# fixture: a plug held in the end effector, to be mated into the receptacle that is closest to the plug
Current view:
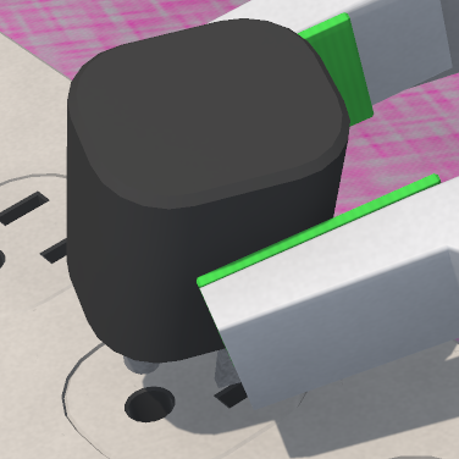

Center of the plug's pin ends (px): (184, 349)
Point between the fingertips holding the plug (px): (178, 241)
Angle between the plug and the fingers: 73°
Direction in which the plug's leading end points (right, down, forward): [0.03, 0.58, 0.82]
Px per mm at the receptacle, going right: 7.7
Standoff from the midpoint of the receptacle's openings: 5.0 mm
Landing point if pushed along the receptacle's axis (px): (190, 377)
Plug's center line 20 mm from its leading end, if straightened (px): (160, 231)
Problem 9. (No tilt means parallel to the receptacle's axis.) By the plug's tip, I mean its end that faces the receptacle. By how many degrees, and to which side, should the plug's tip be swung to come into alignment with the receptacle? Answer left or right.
9 degrees, right
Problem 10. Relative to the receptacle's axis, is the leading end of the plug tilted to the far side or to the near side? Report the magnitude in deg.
Far side, 15°
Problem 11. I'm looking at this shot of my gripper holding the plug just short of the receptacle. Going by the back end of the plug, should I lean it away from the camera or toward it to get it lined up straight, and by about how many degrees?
Away from the camera, 15°
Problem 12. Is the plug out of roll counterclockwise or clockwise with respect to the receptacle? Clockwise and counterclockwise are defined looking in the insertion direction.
Clockwise
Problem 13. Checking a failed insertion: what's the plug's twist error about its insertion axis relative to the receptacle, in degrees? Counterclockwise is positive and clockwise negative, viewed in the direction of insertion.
-18°
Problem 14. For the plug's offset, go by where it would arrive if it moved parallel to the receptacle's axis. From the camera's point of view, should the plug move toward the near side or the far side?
Toward the near side.
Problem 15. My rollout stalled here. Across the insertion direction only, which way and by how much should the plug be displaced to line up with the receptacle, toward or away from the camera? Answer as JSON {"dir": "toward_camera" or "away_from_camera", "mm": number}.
{"dir": "toward_camera", "mm": 0.7}
